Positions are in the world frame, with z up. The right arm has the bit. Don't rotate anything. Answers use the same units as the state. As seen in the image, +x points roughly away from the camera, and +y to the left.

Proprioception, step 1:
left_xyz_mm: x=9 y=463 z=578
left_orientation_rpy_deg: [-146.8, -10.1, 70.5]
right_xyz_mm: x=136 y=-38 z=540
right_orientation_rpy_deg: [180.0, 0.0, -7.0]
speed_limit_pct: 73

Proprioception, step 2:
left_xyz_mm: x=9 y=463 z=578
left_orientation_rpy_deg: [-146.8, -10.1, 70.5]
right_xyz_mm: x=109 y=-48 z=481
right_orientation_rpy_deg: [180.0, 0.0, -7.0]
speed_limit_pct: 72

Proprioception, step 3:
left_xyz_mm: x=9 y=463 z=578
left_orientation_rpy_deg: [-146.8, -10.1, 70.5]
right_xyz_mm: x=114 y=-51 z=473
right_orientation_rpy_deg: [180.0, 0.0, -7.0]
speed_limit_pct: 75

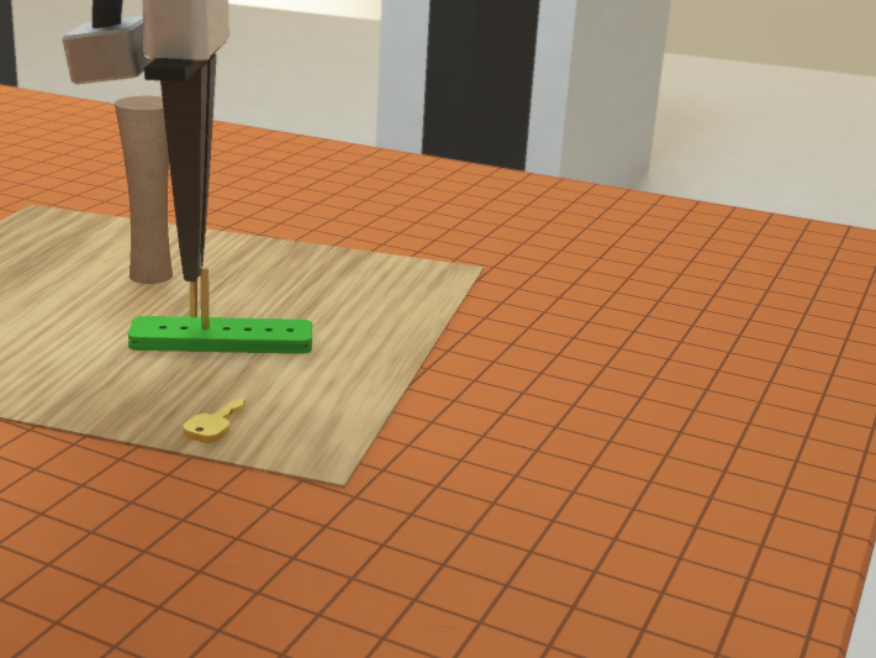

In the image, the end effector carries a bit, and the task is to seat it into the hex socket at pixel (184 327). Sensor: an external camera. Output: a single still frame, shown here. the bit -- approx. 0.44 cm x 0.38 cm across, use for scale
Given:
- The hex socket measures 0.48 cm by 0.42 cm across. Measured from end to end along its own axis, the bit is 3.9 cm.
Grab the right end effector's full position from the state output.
x=114 y=-51 z=473
